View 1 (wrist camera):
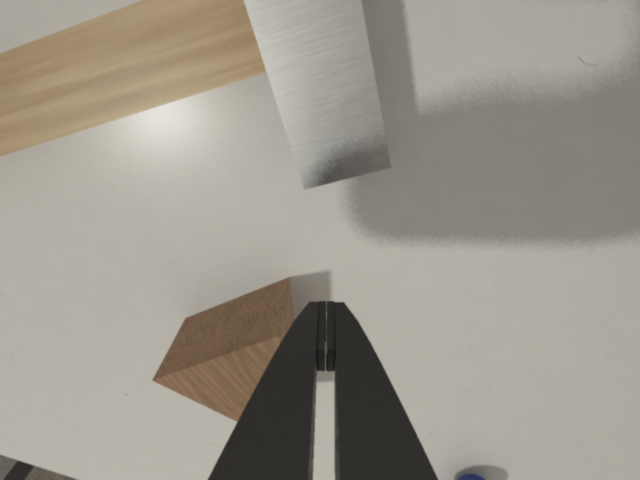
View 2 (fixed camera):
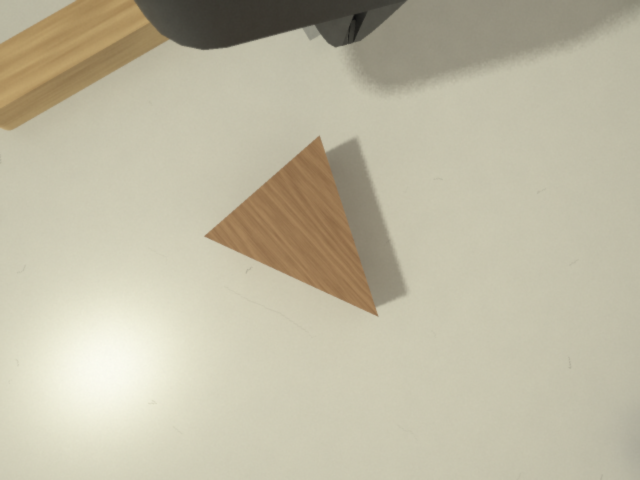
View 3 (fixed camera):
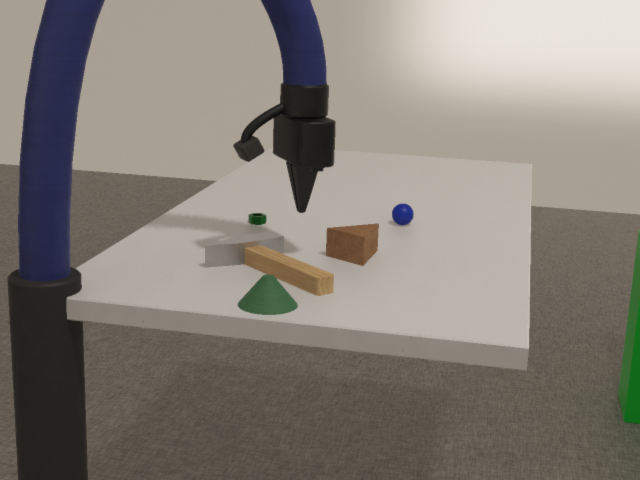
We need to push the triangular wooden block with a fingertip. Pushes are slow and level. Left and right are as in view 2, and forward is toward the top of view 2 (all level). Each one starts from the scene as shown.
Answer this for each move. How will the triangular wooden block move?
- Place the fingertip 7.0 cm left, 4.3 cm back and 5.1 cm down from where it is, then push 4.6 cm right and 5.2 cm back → It slides, and turns counterclockwise by about 35° (seen from above).
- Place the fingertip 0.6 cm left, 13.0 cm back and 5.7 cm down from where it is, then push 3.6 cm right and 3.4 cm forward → It slides, and turns counterclockwise by about 35° (seen from above).
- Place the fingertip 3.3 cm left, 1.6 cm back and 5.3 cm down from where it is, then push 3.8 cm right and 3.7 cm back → It slides, and turns clockwise by about 35° (seen from above).
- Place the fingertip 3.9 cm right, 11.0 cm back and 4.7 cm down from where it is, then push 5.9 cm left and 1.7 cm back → It slides, and turns clockwise by about 50° (seen from above).
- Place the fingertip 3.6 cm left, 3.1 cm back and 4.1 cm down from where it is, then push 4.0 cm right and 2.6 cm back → It slides, and turns clockwise by about 45° (seen from above).
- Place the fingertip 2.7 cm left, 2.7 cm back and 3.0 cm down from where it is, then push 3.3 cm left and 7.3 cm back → It slides, and turns counterclockwise by about 20° (seen from above).
